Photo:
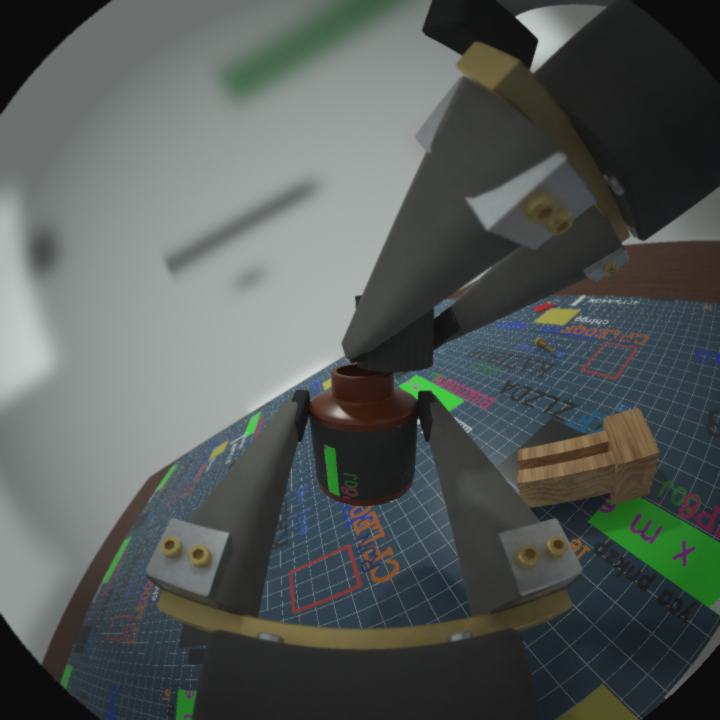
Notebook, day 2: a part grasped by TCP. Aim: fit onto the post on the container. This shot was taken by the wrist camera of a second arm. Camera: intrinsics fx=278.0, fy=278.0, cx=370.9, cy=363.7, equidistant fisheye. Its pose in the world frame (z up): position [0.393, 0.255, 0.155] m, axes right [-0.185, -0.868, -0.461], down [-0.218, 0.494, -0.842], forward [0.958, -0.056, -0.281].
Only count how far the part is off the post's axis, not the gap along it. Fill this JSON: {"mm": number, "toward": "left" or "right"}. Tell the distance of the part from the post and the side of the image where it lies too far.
{"mm": 14.9, "toward": "right"}
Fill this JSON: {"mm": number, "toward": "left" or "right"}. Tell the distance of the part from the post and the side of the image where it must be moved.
{"mm": 14.9, "toward": "left"}
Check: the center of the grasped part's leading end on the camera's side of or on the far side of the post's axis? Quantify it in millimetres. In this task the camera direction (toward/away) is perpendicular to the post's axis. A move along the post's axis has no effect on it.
camera's side, 0.7 mm
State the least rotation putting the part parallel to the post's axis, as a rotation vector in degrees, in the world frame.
[0, 0, 0]
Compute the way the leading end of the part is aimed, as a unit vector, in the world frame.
[-0.01, 0.45, -0.89]
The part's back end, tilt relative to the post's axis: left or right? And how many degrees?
left, 0.1 deg
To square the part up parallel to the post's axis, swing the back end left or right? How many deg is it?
right, 0.1 deg
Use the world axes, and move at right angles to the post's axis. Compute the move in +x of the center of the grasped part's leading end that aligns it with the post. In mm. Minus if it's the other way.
3.8
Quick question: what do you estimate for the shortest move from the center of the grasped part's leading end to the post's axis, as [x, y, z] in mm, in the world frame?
[3.8, 12.8, 6.5]
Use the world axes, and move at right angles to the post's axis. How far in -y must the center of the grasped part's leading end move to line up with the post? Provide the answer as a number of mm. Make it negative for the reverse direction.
-12.8
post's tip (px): [362, 369]
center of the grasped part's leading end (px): [395, 363]
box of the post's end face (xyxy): [331, 362, 392, 377]
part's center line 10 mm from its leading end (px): [394, 341]
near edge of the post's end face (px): [360, 378]
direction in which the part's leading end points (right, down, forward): [0.02, 0.98, 0.22]
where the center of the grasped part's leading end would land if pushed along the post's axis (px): [395, 369]
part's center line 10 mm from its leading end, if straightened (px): [394, 341]
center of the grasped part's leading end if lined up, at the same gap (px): [362, 363]
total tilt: 0.4 deg
